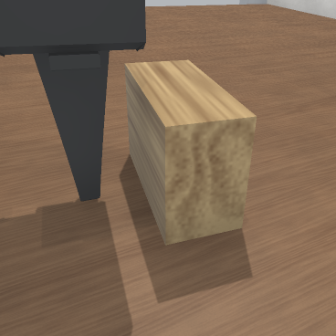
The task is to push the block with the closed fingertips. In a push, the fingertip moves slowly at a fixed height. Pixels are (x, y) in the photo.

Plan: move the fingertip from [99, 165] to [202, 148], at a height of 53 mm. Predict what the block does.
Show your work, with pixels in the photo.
In the photo, it goes mostly right.
The center of mass is at [178, 139]. Projected to the push's height, it's at [179, 113].
The push's line passes below the center of mass.
Pushing right, below the center of mass, turns it counterclockwise.
Answer: It slides, and turns counterclockwise by about 25° (seen from above).
